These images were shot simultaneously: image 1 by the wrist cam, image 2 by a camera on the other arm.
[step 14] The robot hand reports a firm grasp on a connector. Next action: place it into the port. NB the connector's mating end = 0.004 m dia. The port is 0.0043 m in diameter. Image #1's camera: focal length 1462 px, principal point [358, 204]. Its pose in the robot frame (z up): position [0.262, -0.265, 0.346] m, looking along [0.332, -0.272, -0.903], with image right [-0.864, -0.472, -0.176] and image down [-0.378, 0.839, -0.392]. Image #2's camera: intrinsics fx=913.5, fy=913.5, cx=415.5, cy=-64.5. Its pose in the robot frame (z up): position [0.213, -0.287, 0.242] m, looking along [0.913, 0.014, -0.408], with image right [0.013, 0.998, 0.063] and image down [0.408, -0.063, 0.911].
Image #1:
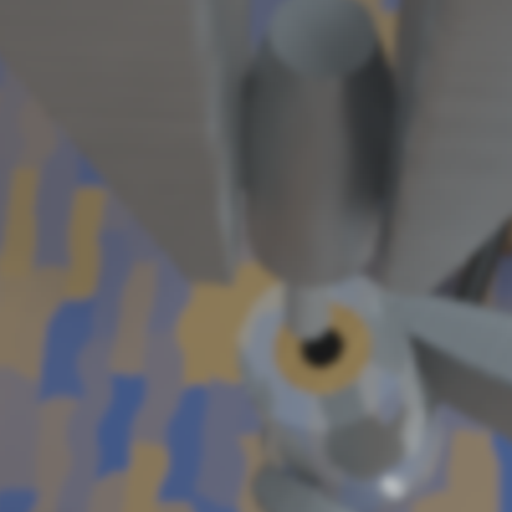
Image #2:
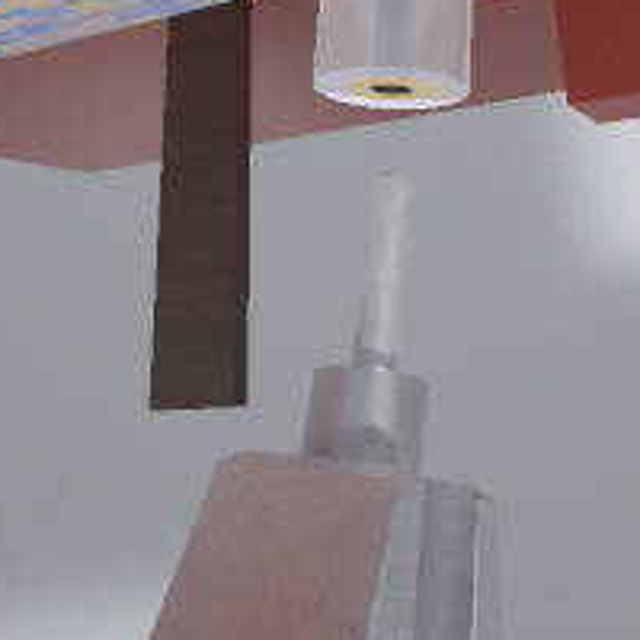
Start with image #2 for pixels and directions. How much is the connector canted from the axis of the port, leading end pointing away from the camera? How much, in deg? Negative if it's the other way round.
8.8

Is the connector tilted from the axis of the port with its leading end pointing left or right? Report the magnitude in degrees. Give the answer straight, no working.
Right, 4.6°

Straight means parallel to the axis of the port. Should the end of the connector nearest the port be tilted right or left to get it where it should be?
left
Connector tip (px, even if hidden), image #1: [306, 320]
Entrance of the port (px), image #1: [322, 347]
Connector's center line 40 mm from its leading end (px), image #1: [321, 72]
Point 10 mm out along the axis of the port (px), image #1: [306, 302]
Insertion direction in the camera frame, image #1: [0.12, 0.47, 0.87]
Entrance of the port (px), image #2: [391, 89]
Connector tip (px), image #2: [398, 176]
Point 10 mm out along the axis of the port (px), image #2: [386, 188]
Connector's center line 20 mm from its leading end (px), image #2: [368, 402]
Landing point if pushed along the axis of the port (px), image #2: [402, 88]
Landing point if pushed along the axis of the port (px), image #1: [320, 359]

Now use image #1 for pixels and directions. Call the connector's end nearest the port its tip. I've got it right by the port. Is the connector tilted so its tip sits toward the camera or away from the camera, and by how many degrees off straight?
Tip away from the camera, 4.0°

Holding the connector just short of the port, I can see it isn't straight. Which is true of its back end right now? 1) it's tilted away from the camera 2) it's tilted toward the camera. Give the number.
2
